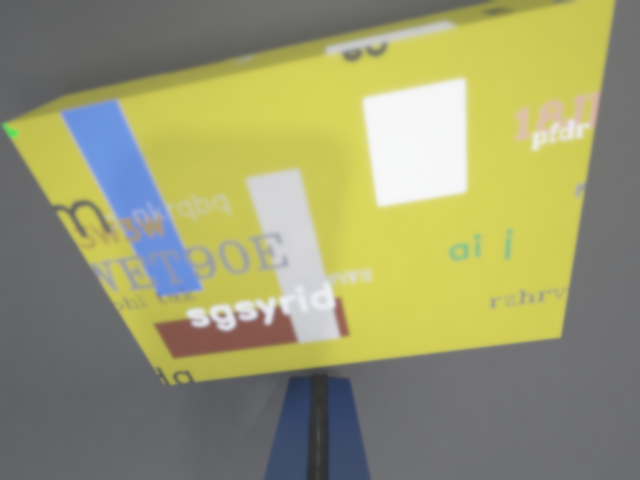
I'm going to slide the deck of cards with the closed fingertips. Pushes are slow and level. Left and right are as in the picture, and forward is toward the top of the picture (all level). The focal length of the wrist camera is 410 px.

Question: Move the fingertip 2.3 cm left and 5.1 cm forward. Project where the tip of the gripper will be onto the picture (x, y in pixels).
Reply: (202, 223)

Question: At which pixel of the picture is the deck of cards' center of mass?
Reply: (324, 222)

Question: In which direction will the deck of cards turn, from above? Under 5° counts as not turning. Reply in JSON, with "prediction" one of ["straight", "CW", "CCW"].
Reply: {"prediction": "CW"}

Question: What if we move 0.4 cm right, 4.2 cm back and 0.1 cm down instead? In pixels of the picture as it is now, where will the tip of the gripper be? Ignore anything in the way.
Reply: (332, 475)
